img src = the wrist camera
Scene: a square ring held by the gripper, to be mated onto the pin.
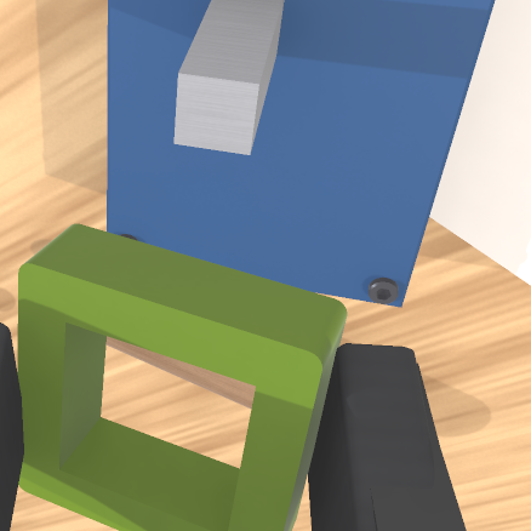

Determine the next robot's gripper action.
Tilt the square ring's back end 13 degrees right and 7 degrees farther from the camera, pivoting on its leading end. Shift the square ring 6.3 mm left and 6.2 mm farther from the camera. Then guide it straight on.
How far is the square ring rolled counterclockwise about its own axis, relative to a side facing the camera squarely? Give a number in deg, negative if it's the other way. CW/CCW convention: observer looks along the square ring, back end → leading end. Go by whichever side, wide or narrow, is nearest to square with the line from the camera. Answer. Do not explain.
21
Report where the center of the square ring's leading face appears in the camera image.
(185, 377)
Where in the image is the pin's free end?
(215, 115)
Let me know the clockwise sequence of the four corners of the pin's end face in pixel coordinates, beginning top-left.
(178, 73), (259, 84), (250, 155), (173, 143)
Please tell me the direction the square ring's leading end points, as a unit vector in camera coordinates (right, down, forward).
[0.41, -0.44, 0.80]
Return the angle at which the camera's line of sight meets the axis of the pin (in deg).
30
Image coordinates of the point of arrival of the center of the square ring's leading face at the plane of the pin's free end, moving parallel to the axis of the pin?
(262, 93)
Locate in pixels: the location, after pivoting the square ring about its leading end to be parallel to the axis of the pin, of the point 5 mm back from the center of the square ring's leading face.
(175, 414)
